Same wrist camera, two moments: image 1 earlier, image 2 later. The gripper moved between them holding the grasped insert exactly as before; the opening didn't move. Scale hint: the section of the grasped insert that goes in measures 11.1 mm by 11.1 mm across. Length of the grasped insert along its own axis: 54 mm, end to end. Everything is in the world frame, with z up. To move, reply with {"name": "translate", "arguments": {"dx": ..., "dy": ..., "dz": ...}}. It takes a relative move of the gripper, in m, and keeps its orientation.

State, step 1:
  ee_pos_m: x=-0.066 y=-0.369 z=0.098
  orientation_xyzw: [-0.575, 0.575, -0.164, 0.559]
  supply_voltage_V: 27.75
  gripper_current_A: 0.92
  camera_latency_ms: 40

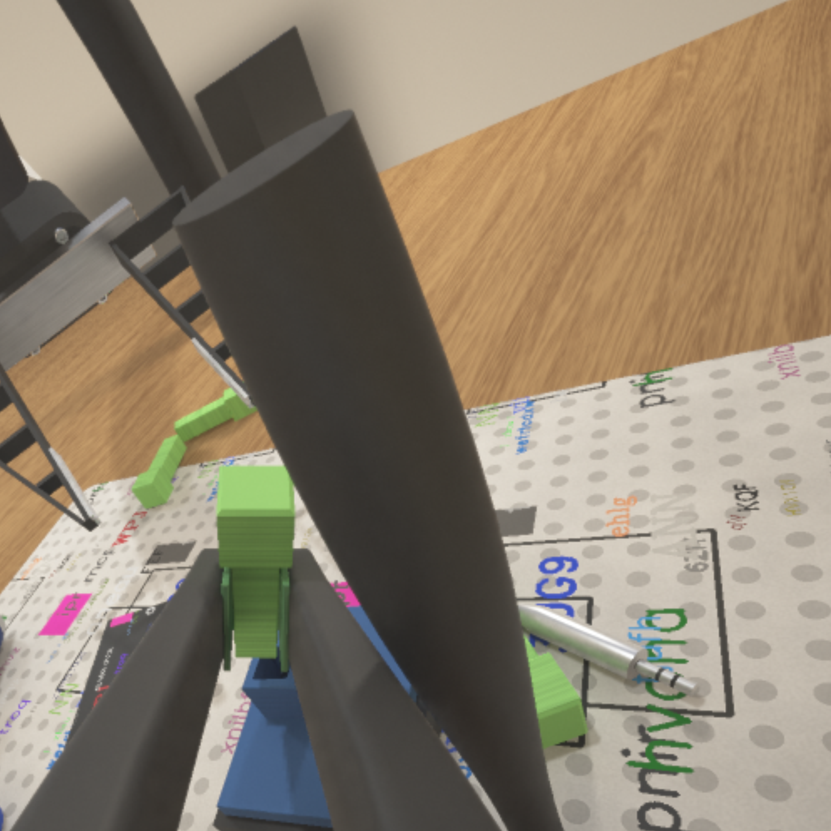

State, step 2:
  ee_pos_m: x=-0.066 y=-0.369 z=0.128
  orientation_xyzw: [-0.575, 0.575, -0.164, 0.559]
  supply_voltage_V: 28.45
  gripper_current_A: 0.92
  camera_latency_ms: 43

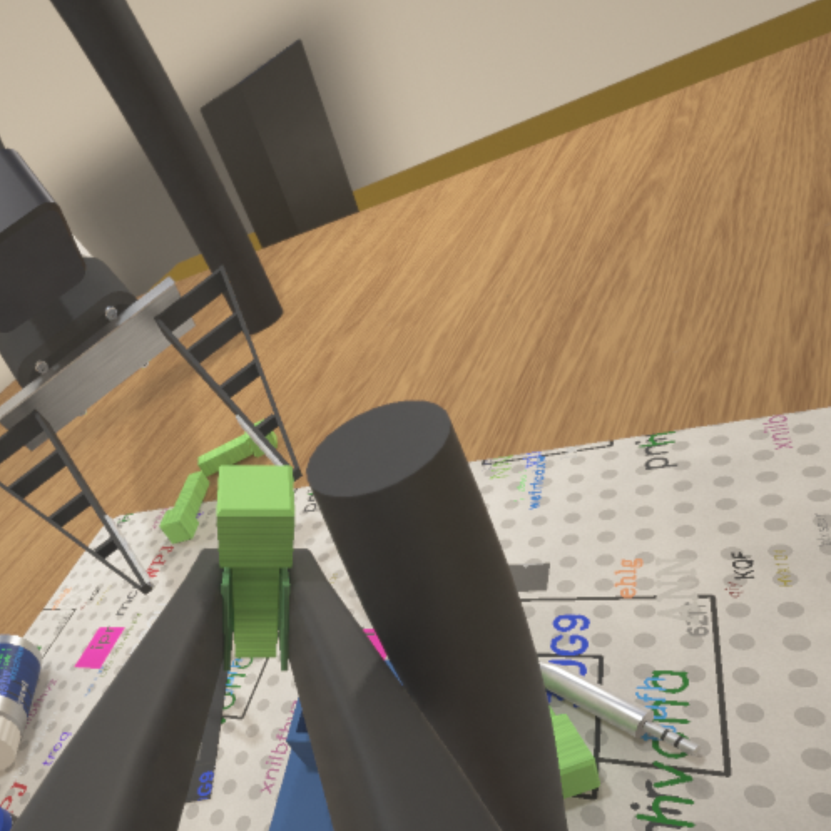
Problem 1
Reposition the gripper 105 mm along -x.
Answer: {"name": "translate", "arguments": {"dx": -0.105, "dy": 0.000, "dz": 0.000}}
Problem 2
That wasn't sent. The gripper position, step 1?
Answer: x=-0.066 y=-0.369 z=0.098
